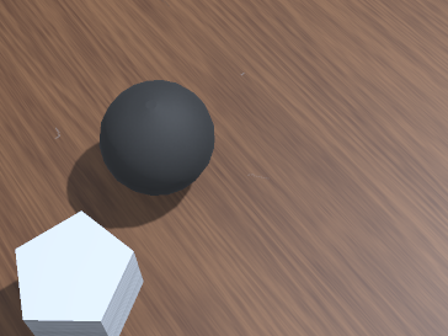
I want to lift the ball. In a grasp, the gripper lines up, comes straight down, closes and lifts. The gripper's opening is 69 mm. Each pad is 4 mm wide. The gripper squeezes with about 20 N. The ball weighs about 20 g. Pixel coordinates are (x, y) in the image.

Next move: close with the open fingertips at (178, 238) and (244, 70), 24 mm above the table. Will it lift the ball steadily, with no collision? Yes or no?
No
